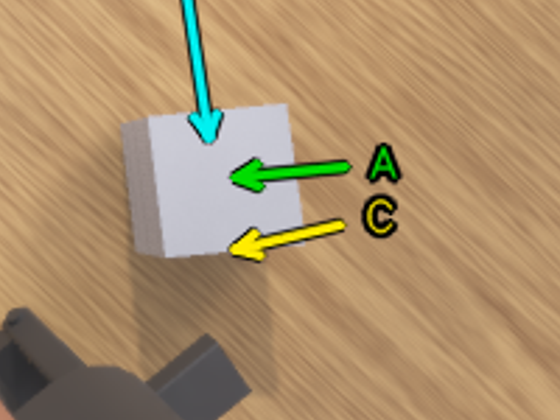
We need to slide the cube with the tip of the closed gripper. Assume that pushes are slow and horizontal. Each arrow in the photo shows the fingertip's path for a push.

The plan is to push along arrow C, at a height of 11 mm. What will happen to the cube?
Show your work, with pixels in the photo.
The push goes from (340, 225) to (235, 249).
In the photo, it goes mostly left.
The center of mass is at (208, 180). Projected to the push's height, it's at (201, 181).
The push's line passes below the center of mass.
Pushing left, below the center of mass, turns it clockwise.
Answer: It slides, and turns clockwise by about 45° (seen from above).
